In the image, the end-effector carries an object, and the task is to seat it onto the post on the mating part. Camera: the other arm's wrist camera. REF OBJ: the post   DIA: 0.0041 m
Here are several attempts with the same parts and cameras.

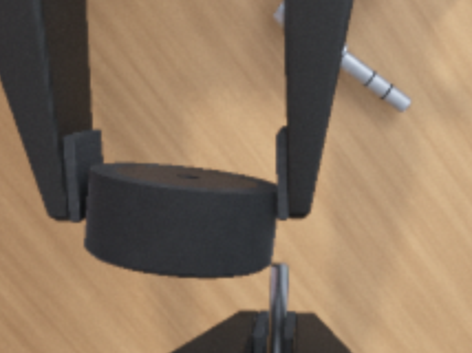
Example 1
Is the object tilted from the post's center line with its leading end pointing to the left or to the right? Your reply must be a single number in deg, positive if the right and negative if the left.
-5
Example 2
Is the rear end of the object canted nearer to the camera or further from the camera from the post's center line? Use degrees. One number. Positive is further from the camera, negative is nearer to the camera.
-1
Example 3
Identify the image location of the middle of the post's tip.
[279, 262]
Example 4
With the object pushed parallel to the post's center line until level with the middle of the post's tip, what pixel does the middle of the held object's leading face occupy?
[179, 269]
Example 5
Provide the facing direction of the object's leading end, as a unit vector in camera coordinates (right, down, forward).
[-0.13, 0.98, 0.16]
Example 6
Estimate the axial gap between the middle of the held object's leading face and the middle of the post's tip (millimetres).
2.9 mm

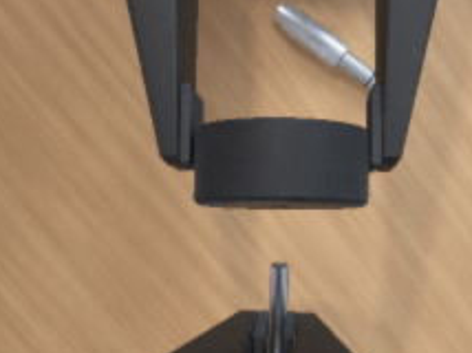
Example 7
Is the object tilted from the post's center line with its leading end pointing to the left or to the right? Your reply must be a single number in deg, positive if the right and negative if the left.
1
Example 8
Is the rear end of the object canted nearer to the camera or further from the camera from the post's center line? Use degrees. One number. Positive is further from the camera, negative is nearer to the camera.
11
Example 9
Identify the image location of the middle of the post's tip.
[279, 262]
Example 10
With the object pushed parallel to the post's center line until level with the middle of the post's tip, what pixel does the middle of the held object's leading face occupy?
[279, 261]
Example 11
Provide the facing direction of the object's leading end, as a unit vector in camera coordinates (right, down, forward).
[-0.01, 1.00, -0.04]
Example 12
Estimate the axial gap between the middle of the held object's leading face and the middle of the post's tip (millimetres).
11.7 mm

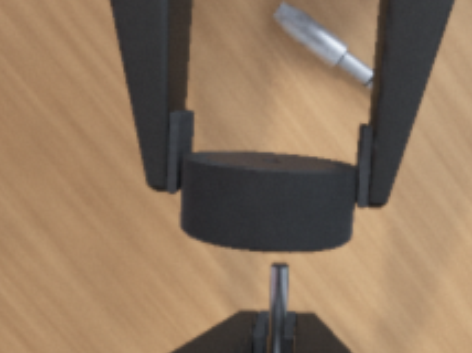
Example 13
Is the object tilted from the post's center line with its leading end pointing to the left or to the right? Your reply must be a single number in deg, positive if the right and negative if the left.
-2
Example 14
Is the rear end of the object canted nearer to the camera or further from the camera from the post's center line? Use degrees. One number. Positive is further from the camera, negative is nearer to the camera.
-1
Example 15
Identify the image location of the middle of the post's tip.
[279, 262]
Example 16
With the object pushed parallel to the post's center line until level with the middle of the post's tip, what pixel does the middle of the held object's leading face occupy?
[265, 259]
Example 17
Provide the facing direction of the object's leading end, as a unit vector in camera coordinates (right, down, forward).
[-0.07, 0.98, 0.18]
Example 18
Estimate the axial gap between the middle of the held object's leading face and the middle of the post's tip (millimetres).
5.6 mm

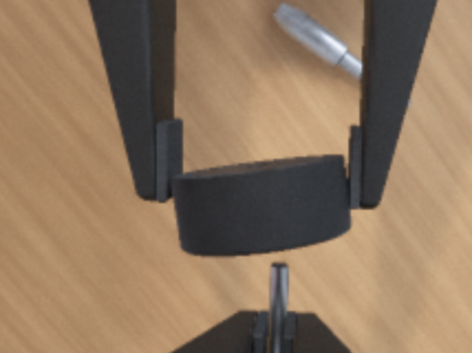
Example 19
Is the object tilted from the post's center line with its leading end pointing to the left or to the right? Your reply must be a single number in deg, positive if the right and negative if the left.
9
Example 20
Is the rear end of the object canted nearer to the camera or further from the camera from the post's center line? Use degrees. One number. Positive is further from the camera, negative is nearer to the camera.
1
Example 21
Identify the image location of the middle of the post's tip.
[279, 262]
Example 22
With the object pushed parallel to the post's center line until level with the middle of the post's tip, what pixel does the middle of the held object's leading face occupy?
[266, 259]
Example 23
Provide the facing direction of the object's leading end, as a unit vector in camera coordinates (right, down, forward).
[0.12, 0.98, 0.14]
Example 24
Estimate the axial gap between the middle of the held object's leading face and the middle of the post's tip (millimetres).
4.6 mm

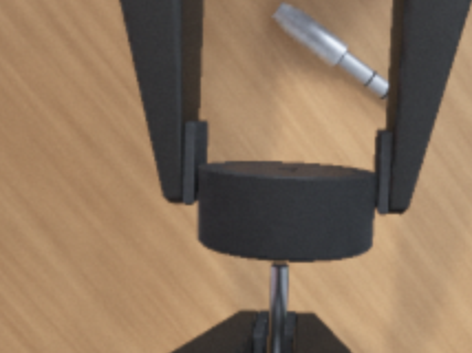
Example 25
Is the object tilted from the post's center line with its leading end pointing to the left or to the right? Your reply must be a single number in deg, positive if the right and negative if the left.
-1
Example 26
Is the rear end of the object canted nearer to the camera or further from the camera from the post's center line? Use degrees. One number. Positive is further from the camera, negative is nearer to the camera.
0
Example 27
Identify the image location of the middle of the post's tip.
[279, 262]
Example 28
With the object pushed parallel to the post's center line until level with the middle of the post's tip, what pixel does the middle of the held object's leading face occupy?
[284, 263]
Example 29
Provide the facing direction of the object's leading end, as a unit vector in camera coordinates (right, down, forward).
[-0.05, 0.99, 0.16]
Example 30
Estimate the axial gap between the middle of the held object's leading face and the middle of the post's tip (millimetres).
4.2 mm
